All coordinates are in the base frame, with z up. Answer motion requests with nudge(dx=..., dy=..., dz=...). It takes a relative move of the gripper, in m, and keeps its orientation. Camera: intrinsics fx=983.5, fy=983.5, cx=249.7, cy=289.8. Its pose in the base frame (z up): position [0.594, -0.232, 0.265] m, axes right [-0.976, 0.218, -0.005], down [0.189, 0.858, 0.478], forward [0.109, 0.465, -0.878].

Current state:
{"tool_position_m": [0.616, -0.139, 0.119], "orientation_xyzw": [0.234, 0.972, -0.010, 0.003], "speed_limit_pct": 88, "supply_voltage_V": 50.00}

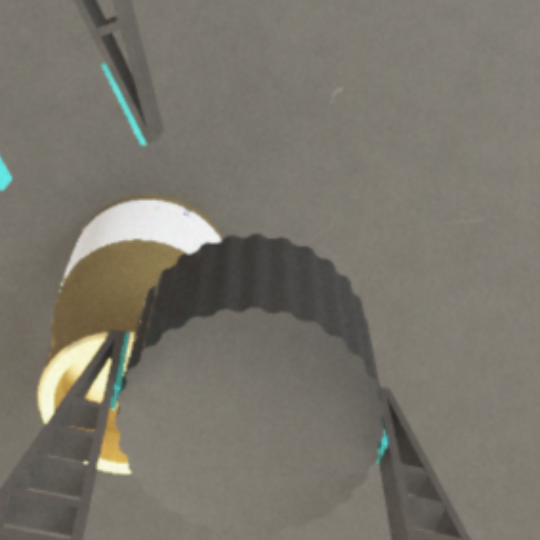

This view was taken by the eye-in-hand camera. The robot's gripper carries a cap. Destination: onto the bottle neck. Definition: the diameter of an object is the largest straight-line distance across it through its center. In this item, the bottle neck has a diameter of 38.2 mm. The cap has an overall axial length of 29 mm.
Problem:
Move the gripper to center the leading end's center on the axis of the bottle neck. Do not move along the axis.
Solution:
nudge(dx=0.035, dy=0.024, dz=0.000)
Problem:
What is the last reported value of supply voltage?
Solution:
50.00 V
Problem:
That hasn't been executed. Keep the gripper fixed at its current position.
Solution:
nudge(dx=0.000, dy=0.000, dz=0.000)
